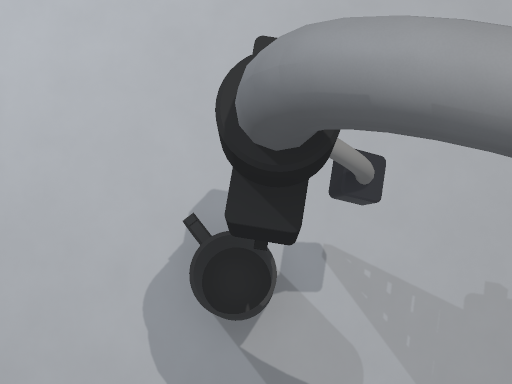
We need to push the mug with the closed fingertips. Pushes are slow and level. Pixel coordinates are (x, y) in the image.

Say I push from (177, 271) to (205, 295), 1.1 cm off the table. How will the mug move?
It slides, and turns counterclockwise by about 20° (seen from above).
